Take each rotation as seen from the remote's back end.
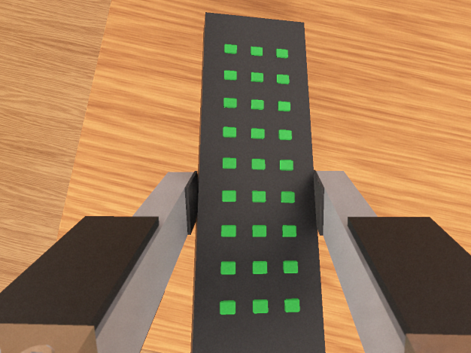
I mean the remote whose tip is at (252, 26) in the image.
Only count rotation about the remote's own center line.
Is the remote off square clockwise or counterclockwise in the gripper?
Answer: clockwise

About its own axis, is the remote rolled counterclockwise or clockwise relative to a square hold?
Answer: clockwise
